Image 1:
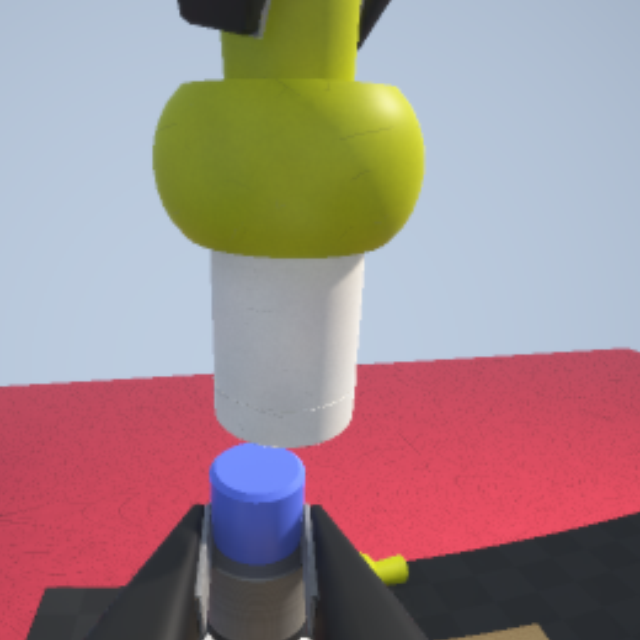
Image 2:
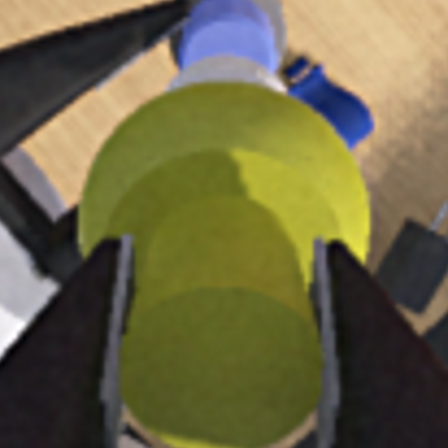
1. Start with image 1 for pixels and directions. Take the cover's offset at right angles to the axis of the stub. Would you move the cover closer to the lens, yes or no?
No
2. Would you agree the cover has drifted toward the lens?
Yes
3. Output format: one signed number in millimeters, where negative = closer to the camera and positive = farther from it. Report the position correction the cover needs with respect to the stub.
4
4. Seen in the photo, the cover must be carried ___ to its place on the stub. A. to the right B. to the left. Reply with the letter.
B
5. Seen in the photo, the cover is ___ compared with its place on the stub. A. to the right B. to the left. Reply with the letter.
A
